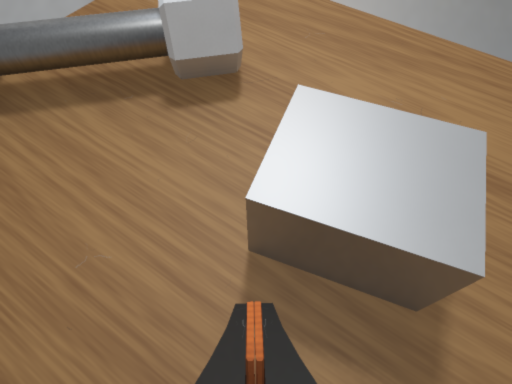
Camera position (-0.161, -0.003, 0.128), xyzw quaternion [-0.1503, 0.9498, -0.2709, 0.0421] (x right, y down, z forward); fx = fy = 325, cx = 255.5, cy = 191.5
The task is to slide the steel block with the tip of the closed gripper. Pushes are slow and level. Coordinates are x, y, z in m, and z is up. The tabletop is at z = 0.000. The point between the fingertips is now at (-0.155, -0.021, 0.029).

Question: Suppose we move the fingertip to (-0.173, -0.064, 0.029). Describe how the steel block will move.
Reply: It slides along with almost no turn.

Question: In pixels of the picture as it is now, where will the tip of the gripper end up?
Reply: (344, 207)

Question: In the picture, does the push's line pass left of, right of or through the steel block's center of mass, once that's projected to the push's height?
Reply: Through it
